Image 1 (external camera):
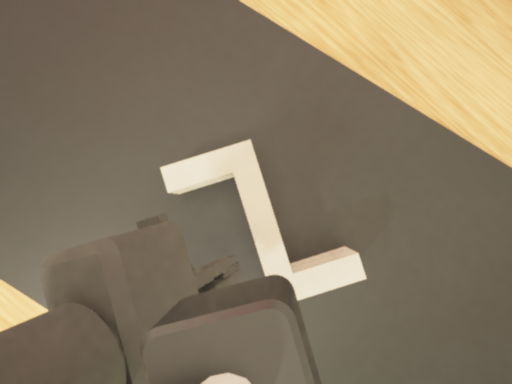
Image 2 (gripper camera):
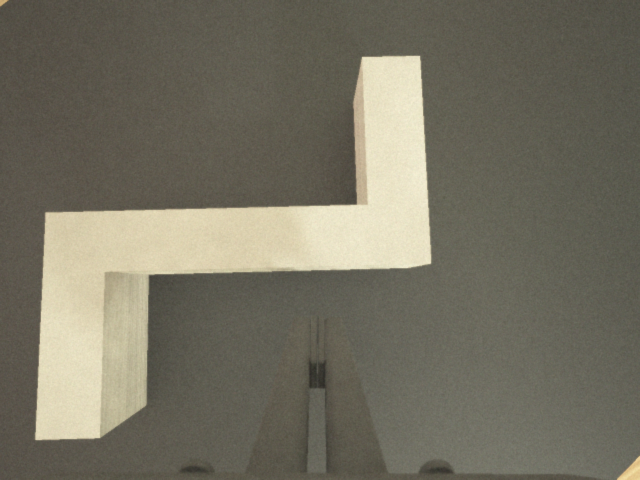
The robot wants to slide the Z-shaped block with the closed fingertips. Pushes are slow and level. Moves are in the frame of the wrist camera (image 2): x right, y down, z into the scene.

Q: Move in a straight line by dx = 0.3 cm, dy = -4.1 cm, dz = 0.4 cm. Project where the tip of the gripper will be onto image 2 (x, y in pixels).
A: [327, 198]

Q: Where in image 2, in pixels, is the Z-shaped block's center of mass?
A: [246, 243]

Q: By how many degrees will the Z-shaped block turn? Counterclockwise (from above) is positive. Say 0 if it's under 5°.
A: 19

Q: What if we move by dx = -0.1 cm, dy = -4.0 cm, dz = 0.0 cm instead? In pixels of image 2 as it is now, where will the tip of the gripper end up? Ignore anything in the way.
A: [315, 199]

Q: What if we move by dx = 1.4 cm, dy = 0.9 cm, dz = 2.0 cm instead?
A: [356, 341]

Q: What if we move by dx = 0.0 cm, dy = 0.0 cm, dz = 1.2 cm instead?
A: [317, 320]
